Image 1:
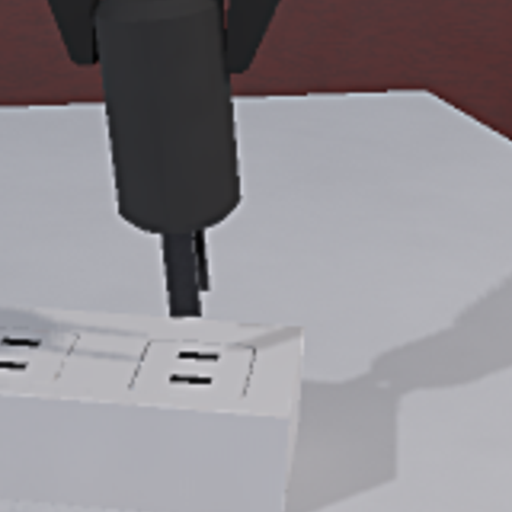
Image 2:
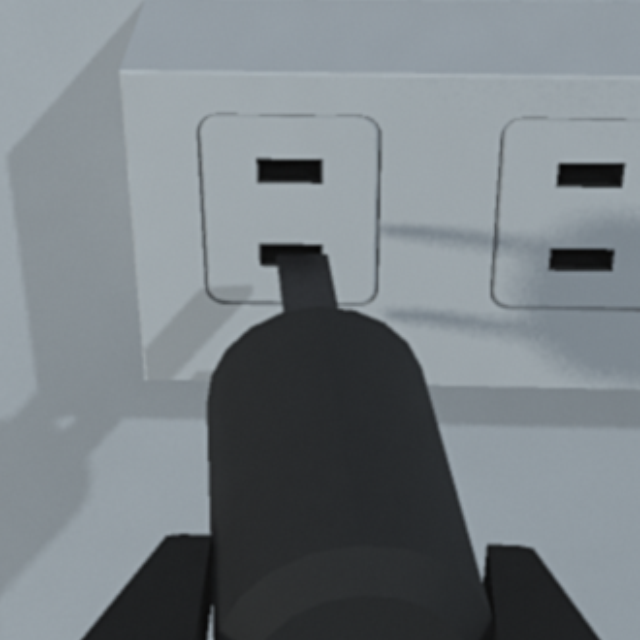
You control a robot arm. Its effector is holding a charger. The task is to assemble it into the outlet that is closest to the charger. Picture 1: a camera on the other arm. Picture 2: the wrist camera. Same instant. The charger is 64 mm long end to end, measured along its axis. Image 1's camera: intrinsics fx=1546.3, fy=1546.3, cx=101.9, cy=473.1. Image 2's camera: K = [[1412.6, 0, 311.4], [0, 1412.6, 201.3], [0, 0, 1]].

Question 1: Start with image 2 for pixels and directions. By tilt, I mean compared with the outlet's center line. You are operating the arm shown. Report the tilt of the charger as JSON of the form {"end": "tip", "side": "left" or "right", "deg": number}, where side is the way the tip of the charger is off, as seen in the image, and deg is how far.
{"end": "tip", "side": "left", "deg": 7}

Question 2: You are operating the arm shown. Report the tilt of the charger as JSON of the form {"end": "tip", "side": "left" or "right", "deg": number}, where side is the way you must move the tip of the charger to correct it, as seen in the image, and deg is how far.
{"end": "tip", "side": "right", "deg": 7}

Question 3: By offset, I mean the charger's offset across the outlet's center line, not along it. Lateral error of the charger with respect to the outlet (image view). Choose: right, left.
Right

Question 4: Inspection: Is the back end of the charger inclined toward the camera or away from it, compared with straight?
The back end is inclined 5° toward the camera.

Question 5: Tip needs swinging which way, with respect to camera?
Toward the camera.

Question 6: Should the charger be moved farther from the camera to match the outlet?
No

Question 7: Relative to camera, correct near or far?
Near
